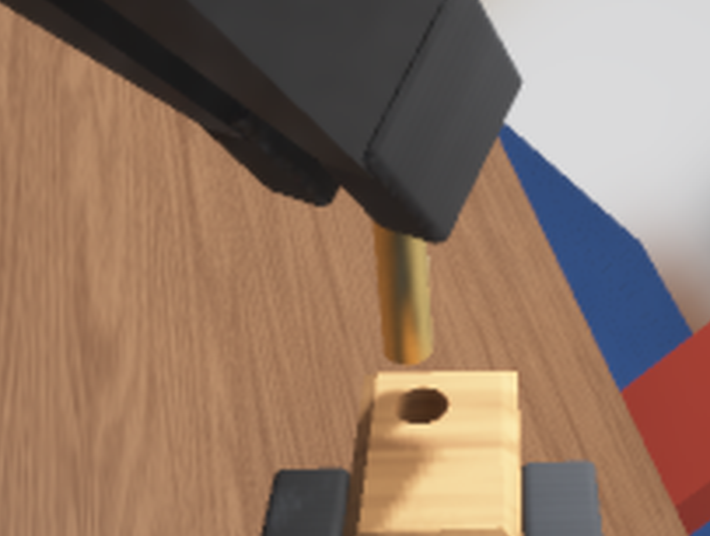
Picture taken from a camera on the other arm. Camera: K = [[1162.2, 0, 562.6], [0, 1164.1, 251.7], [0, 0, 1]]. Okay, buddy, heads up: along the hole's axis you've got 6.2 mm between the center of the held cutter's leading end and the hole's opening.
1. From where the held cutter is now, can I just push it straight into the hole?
Not yet. Move the held cutter 1.0 mm right and 2.1 mm closer to the camera. Then guide it straight in.

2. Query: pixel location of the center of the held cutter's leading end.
(408, 352)

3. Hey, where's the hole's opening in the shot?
(421, 405)

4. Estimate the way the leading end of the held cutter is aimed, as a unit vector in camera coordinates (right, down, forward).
[-0.02, 0.83, 0.56]

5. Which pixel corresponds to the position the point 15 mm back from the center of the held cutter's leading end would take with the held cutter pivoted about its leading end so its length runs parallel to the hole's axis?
(399, 242)

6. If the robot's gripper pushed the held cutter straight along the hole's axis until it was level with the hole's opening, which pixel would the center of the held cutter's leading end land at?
(411, 394)
